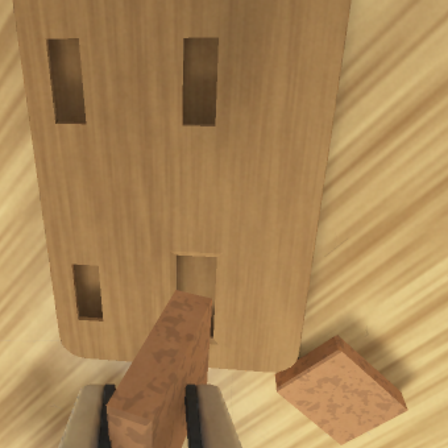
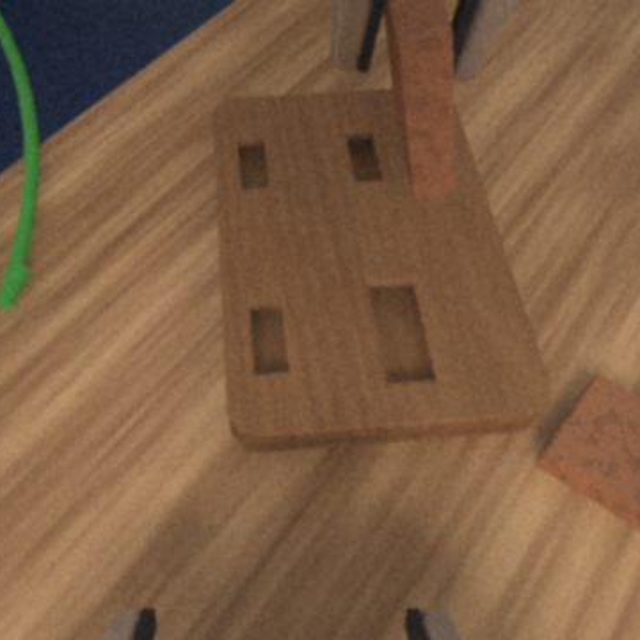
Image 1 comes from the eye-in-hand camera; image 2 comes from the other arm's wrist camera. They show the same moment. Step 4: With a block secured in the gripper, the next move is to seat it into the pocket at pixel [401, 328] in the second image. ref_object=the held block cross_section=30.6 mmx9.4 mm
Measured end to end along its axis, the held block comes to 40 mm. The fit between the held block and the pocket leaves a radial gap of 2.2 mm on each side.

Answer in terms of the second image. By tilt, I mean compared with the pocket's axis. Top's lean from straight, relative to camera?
7.8° toward the camera.
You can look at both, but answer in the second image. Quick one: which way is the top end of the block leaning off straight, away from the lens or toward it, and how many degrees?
Toward the lens, 7.8°
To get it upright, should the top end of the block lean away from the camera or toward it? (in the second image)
away
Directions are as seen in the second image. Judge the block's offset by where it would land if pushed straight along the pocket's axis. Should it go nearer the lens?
Yes
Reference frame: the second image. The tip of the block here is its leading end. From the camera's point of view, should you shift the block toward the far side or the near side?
The near side
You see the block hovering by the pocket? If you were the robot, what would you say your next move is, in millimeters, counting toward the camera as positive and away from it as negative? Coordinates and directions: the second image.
+18.9 mm
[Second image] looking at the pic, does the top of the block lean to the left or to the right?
left
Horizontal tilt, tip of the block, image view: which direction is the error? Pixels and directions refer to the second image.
Right
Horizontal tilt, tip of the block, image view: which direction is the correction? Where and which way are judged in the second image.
Left
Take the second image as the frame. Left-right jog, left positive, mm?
-5.0 mm
